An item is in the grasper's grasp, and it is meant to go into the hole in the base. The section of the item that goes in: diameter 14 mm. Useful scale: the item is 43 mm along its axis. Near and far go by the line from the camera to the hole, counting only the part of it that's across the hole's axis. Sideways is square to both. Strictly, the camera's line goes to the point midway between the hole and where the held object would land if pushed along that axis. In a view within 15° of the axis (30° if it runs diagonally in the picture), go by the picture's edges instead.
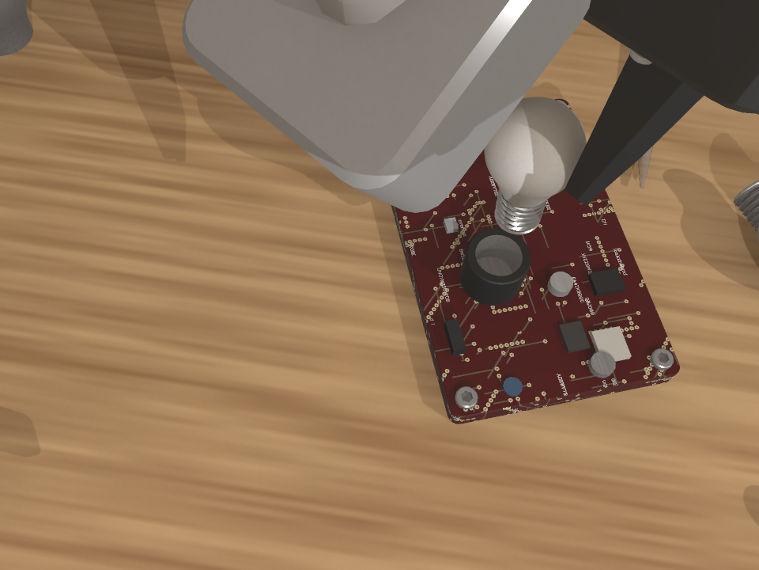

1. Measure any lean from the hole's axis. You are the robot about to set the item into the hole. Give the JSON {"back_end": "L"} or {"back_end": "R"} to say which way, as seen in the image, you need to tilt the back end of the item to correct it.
{"back_end": "R"}

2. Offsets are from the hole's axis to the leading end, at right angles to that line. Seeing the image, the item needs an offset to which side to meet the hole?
The left

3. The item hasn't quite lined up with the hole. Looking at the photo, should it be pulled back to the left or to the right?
It should be pulled back to the left.

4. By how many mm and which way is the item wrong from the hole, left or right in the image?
1.0 mm right

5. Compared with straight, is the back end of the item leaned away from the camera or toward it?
Away from the camera

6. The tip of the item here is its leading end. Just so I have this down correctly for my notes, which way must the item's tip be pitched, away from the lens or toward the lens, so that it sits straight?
Away

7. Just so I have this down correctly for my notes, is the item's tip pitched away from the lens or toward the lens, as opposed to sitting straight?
Toward

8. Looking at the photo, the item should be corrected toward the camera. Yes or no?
Yes

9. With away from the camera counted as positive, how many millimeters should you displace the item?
-4.3 mm
